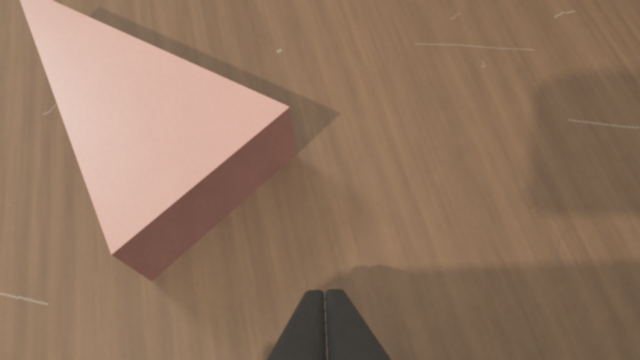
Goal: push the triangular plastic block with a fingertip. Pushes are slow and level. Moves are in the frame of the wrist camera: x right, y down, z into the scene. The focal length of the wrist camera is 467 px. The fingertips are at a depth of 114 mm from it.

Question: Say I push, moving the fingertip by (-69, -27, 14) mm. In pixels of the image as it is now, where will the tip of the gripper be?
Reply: (72, 185)

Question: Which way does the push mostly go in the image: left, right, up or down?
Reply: left

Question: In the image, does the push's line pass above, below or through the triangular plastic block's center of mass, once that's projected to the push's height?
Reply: Below it

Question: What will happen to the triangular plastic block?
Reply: It slides, and turns clockwise by about 35° (seen from above).

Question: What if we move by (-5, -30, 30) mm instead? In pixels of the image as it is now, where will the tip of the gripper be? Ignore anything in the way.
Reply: (307, 174)

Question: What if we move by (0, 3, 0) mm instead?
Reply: (324, 310)

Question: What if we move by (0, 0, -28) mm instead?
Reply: (326, 335)

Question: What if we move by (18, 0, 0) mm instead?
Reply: (396, 297)
